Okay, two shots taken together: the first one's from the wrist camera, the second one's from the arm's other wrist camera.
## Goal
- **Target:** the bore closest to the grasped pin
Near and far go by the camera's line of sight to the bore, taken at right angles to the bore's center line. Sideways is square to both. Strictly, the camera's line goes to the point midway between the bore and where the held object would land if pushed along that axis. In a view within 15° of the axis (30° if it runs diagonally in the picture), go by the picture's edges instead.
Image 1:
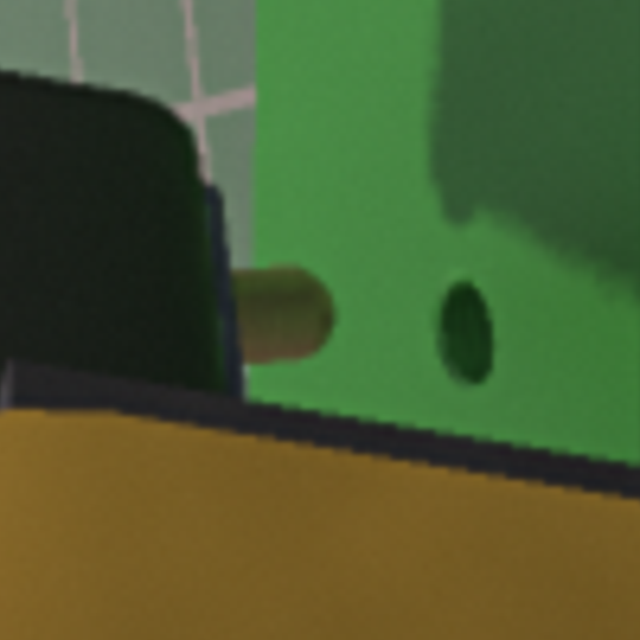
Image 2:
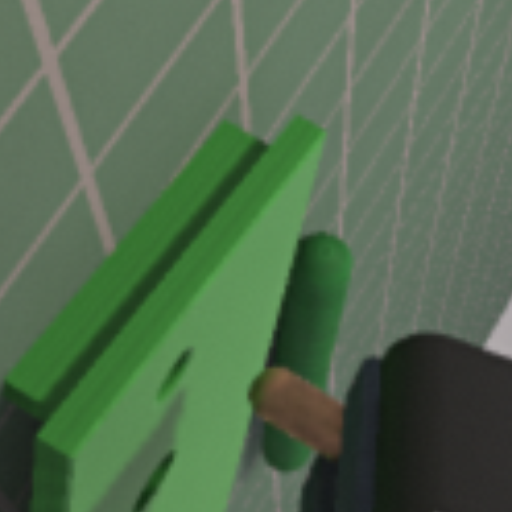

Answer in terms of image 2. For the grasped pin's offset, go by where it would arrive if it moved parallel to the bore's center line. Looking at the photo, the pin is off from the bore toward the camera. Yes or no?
No
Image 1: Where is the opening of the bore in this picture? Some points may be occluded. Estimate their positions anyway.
(463,331)
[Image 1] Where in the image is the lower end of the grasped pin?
(329,309)
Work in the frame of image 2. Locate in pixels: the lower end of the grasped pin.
(253,380)
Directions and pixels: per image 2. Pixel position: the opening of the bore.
(174,376)
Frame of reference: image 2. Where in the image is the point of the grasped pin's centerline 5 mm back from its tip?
(297,407)
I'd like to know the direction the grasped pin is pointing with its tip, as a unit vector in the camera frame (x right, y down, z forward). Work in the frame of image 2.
[-0.86, -0.47, 0.18]
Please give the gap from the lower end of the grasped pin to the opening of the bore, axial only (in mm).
6 mm
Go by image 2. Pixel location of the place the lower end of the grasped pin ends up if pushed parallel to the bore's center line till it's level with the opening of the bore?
(198,347)
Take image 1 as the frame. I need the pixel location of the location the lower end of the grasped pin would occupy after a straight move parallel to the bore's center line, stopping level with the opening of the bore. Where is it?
(423,301)
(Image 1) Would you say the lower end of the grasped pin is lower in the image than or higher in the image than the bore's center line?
Higher
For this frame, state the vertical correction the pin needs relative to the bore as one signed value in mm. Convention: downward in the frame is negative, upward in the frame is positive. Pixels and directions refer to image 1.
-2 mm
